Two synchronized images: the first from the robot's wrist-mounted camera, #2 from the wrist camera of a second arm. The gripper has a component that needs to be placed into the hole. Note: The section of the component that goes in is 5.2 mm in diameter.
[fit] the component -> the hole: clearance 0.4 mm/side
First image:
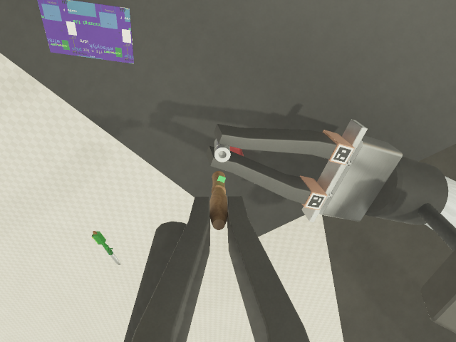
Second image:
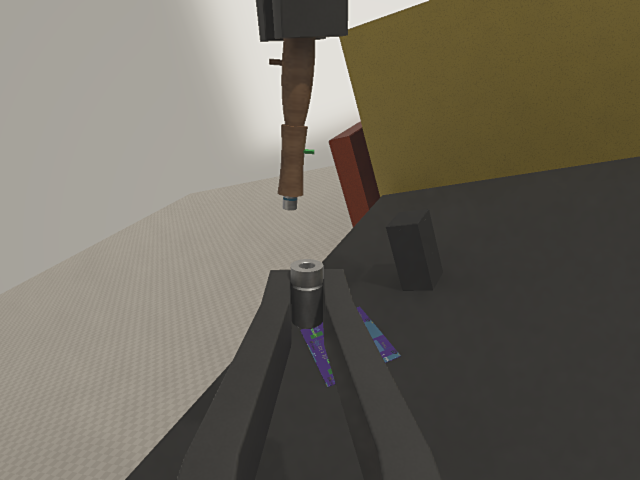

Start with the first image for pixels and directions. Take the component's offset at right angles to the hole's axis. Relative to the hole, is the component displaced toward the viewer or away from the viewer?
Away from the viewer

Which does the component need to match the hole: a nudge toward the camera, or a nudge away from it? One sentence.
It needs a nudge toward the camera.

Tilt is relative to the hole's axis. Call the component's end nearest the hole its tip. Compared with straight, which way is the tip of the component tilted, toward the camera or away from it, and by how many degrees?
Away from the camera, 5°

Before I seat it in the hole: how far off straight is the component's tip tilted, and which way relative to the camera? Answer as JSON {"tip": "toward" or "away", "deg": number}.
{"tip": "away", "deg": 5}

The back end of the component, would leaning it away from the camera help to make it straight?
Yes

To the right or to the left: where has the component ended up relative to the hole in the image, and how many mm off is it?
To the left, 3 mm
